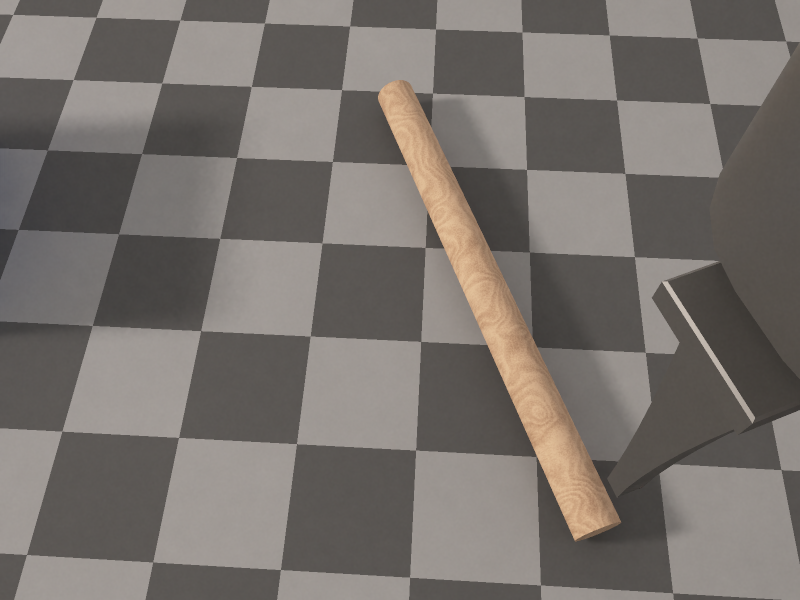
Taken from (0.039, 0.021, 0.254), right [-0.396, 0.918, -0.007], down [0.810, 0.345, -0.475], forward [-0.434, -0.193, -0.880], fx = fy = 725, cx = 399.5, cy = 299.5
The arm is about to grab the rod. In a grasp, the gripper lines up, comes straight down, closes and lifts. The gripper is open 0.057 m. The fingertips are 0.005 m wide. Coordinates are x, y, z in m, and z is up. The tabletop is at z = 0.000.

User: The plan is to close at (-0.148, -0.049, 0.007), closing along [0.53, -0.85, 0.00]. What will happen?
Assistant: It's held firmly, and lifts cleanly.
